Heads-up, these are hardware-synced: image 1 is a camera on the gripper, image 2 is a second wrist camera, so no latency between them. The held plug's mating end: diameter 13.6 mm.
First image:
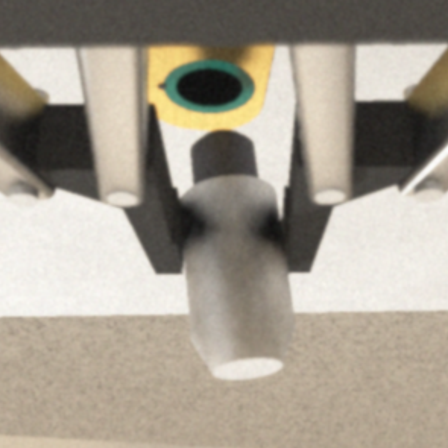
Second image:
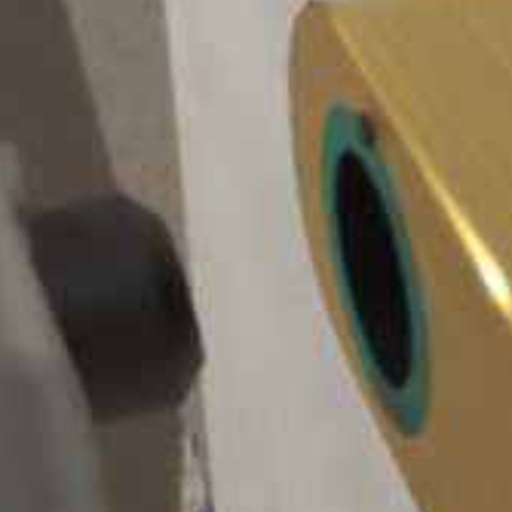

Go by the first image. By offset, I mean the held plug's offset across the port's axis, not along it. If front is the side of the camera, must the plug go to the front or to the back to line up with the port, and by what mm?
To the front, 4.0 mm.
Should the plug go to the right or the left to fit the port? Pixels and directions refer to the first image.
It should go to the left.
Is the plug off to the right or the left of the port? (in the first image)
It's off to the right.
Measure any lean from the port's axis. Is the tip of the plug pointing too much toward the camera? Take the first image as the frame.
No
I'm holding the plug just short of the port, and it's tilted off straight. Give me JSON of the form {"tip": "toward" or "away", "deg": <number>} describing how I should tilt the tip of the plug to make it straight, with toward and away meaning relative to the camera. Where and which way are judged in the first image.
{"tip": "toward", "deg": 2}
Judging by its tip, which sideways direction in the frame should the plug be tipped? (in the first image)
Right
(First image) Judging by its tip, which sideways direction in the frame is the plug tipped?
Left
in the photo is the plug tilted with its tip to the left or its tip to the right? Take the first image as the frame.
left
